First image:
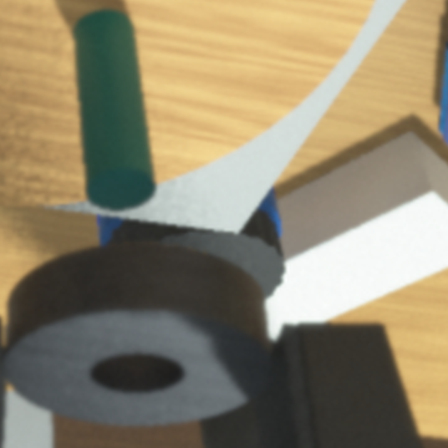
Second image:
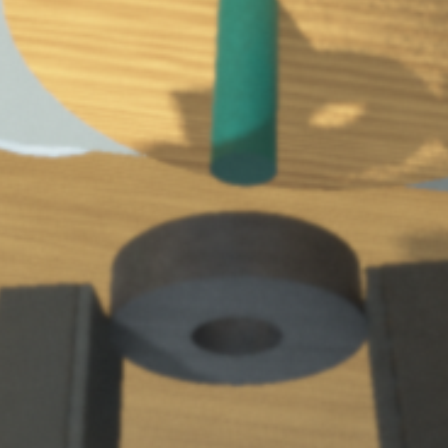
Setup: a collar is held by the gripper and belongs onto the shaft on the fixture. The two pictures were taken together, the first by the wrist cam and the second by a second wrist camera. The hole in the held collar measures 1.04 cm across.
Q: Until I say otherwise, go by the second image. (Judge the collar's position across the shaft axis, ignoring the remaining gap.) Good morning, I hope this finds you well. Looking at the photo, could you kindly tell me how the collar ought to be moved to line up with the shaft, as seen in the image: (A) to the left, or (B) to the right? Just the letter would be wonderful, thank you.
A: B

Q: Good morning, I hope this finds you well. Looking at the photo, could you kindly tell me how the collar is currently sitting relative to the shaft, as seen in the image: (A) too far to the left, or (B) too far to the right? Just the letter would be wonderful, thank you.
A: A

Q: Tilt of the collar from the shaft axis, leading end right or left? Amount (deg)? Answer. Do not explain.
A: left, 3°

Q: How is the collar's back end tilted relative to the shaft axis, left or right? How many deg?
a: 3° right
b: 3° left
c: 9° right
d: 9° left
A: a

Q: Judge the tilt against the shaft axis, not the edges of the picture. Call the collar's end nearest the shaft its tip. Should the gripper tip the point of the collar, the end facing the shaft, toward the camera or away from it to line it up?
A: Toward the camera

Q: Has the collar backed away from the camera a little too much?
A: No
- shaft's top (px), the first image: [121, 190]
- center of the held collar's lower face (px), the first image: [135, 308]
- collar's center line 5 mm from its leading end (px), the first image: [136, 349]
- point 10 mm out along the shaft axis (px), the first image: [128, 260]
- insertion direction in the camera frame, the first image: [-0.04, -0.74, 0.67]
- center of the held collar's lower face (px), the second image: [234, 273]
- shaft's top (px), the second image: [243, 170]
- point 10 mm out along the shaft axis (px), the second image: [241, 242]
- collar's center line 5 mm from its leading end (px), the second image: [236, 313]
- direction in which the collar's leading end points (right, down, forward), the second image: [0.02, -0.78, 0.63]
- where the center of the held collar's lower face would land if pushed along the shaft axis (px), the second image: [238, 161]
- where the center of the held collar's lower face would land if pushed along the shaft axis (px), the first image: [123, 200]
